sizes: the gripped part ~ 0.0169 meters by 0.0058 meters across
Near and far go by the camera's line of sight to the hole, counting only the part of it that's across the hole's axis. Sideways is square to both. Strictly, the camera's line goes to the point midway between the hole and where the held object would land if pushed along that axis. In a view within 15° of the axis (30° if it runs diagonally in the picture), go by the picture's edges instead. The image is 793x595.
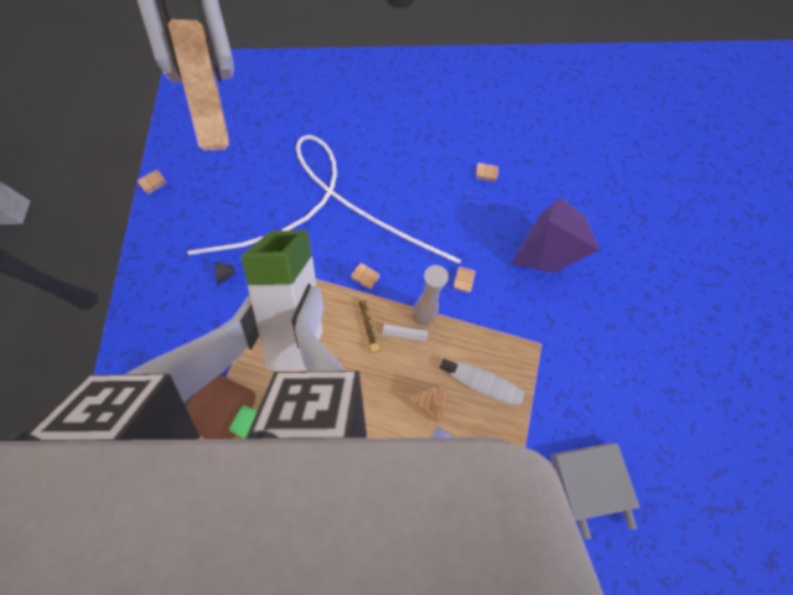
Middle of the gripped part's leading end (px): (216, 148)
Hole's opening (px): (277, 241)
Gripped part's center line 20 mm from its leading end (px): (193, 47)
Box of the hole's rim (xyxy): [253, 231, 298, 251]
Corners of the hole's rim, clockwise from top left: (253, 251), (275, 232), (298, 231), (280, 250)
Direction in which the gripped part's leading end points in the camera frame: [0.04, 0.90, 0.44]
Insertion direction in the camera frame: [0.04, 0.90, 0.44]
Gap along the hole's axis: 25.8 mm
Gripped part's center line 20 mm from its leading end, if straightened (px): (193, 47)
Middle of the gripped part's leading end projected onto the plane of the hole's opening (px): (240, 251)
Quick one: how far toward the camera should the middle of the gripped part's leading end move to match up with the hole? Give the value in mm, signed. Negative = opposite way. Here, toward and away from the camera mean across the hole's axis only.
-5.5
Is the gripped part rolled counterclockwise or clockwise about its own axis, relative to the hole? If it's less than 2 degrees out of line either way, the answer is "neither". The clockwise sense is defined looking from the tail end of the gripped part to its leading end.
Counterclockwise
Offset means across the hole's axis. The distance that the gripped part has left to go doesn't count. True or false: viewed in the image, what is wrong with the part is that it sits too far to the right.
False
